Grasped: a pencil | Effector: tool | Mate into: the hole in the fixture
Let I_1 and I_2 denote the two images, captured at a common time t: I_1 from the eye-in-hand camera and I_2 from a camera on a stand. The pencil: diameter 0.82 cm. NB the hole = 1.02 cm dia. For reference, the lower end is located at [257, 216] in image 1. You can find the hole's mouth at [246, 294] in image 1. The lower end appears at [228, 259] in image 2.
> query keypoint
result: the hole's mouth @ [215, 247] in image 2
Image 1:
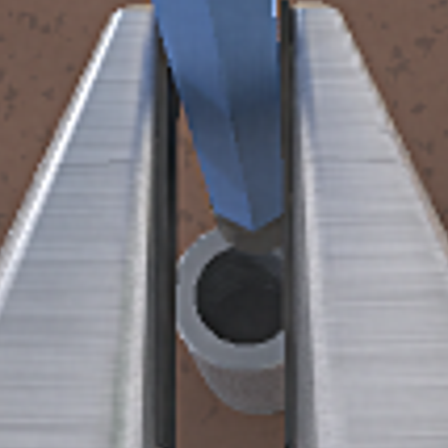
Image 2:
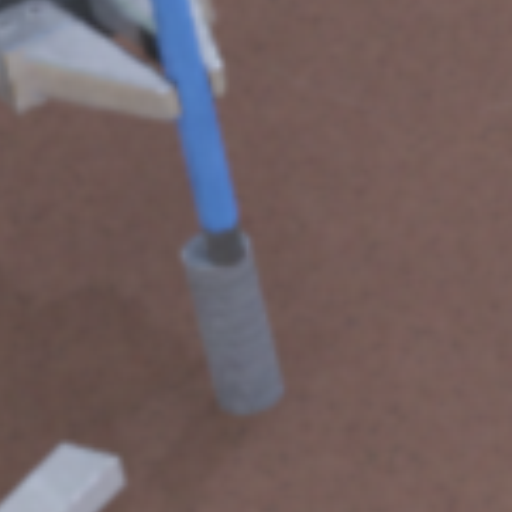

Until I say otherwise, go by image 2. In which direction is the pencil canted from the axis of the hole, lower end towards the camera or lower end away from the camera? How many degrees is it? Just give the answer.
0.3° towards

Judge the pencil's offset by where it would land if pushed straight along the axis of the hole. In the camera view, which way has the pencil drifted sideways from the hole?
To the right

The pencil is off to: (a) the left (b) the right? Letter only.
b

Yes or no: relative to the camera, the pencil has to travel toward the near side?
No

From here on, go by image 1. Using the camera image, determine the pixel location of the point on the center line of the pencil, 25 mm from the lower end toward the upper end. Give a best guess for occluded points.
[243, 140]

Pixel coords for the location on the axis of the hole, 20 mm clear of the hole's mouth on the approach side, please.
[235, 249]

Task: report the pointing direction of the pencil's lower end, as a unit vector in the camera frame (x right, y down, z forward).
[0.02, 0.39, 0.92]

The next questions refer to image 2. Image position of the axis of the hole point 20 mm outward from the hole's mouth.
[197, 172]

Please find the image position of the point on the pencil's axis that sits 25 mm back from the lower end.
[206, 165]

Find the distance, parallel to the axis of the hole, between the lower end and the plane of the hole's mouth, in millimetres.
0.9 mm

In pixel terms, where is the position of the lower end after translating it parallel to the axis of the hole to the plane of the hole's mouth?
[228, 263]

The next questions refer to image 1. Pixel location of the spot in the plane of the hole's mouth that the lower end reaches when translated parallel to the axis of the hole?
[257, 218]
